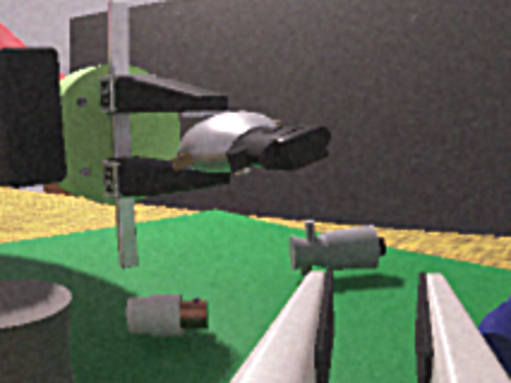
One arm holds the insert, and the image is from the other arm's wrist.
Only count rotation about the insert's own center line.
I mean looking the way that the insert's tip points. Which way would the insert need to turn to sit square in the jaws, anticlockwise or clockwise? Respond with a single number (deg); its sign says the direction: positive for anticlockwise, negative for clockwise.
+15.7

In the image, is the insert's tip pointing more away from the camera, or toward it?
Toward
